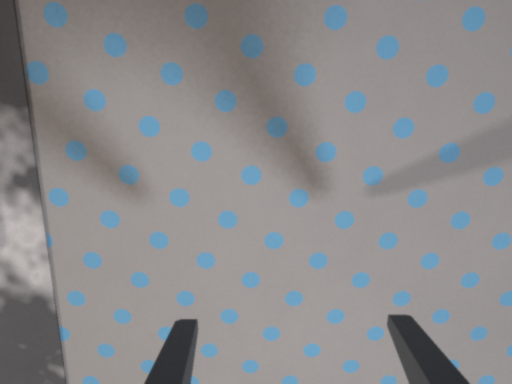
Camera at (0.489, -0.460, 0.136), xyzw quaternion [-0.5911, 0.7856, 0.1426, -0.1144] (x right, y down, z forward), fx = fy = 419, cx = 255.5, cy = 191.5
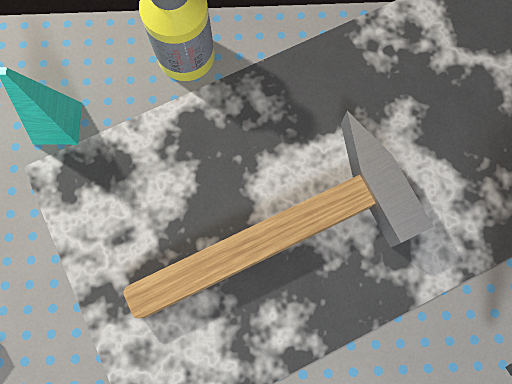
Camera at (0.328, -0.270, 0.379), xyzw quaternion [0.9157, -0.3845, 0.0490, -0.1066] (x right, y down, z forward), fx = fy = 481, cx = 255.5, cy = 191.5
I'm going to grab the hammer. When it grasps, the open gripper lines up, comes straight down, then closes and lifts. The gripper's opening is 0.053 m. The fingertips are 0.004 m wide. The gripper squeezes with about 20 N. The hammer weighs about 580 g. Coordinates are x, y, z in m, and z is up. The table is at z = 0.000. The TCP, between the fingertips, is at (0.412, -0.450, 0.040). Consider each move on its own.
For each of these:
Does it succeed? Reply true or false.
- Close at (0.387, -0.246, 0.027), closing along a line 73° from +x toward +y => false
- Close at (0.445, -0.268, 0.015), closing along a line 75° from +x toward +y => true
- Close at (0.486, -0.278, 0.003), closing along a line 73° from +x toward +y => false
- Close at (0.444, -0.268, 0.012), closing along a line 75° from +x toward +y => true
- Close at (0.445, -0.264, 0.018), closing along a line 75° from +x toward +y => true
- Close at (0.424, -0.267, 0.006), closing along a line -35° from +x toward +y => false
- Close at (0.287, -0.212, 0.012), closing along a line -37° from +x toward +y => false
